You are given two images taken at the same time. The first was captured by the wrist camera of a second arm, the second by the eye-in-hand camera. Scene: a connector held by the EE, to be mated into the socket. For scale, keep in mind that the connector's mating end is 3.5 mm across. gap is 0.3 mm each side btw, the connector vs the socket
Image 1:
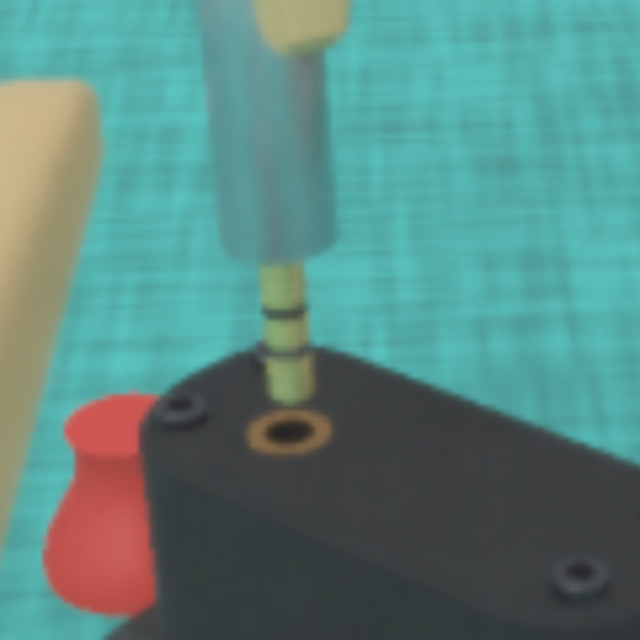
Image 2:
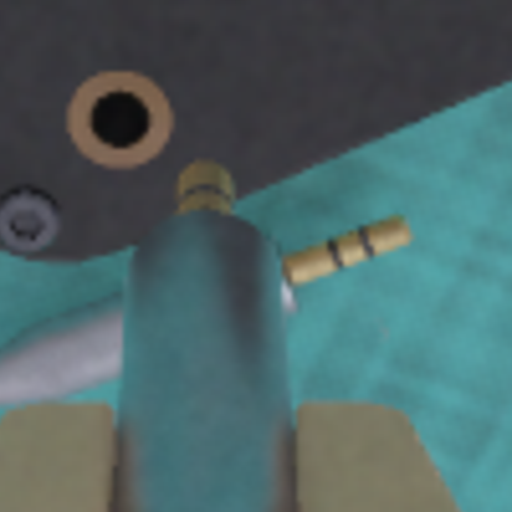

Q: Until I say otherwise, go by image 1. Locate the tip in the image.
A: (292, 396)
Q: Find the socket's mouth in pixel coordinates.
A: (289, 432)
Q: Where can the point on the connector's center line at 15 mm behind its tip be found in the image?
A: (278, 226)
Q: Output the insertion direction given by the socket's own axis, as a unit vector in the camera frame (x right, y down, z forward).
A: [0.01, 0.89, 0.46]
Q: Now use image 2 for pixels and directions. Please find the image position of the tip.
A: (204, 182)
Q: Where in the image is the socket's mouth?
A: (119, 119)
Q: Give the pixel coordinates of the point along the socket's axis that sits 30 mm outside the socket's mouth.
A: (110, 332)
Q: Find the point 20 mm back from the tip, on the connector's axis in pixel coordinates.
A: (204, 329)
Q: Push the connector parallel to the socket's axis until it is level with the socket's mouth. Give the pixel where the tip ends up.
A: (203, 141)
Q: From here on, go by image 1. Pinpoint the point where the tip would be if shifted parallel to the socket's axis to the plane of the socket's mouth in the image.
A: (298, 469)
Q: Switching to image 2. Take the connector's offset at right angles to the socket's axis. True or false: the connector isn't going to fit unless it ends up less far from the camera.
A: True
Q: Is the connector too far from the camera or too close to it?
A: Too far from the camera, by 1.5 mm.
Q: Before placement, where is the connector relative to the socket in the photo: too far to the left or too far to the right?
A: It's too far to the right.
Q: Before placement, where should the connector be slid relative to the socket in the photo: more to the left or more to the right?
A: It should be slid more to the left.
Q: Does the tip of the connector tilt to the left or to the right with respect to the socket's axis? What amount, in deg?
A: 1° right
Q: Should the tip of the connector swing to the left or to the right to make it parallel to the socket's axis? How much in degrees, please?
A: 1° left
